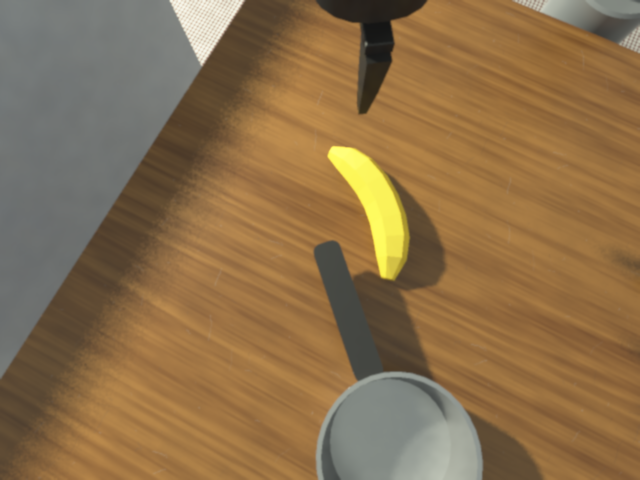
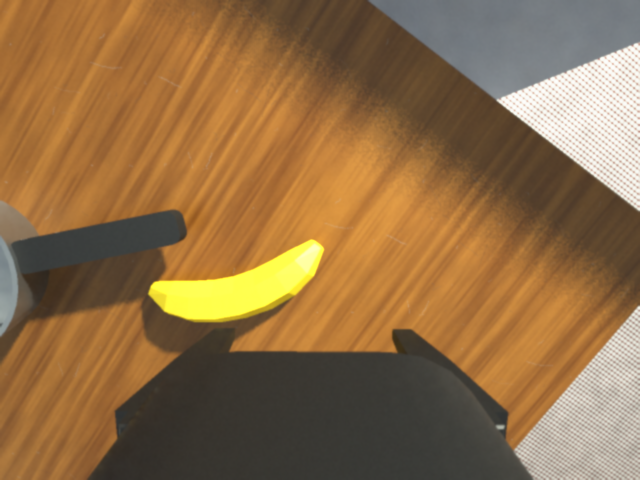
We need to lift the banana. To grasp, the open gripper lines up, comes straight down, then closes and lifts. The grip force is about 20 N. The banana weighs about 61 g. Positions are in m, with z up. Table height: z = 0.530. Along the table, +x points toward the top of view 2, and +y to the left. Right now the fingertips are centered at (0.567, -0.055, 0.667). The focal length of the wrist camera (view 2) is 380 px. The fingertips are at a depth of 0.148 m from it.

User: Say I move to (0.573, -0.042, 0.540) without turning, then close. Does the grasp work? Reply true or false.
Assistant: false

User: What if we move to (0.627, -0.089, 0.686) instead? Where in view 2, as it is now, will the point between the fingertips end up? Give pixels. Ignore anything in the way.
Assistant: (419, 177)

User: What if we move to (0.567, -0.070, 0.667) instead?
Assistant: (349, 332)

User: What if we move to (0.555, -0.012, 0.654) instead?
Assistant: (213, 347)

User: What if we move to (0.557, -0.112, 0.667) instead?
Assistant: (456, 357)
